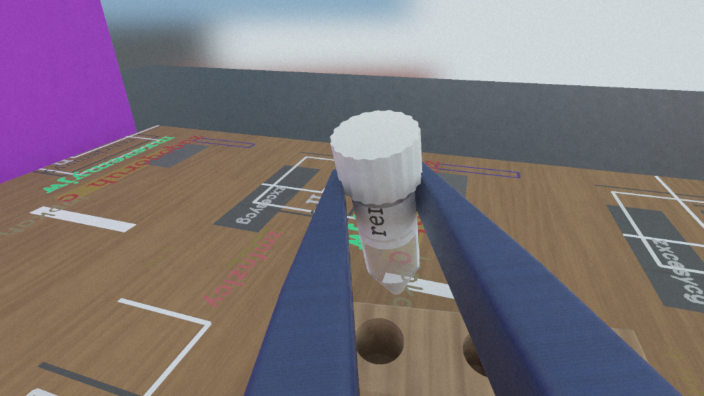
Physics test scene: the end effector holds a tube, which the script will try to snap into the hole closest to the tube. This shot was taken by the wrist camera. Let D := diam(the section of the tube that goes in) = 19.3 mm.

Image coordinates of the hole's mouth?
(379, 340)
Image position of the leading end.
(396, 289)
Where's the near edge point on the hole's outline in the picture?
(377, 364)
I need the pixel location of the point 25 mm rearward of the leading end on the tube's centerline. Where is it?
(390, 246)
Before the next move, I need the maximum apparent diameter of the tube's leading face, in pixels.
12 px
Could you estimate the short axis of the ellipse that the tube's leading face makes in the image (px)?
10 px
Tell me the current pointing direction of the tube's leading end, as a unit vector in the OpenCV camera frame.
[0.16, 0.74, 0.65]
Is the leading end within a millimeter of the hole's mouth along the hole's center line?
no
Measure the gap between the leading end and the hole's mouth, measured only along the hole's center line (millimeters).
25.5 mm
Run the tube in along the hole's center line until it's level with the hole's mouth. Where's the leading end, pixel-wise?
(394, 325)
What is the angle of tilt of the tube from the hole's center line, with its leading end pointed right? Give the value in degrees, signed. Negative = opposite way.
7
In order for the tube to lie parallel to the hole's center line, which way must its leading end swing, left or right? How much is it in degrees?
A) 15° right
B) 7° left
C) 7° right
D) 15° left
B
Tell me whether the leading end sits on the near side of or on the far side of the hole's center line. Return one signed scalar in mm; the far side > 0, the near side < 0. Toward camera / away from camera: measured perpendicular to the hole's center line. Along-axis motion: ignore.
7.4
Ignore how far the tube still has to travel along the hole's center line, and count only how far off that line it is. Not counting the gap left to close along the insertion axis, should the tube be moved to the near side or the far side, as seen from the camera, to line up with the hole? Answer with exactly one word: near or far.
near
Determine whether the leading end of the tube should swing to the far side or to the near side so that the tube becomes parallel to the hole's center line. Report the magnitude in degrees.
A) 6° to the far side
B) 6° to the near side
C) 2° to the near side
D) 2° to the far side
C
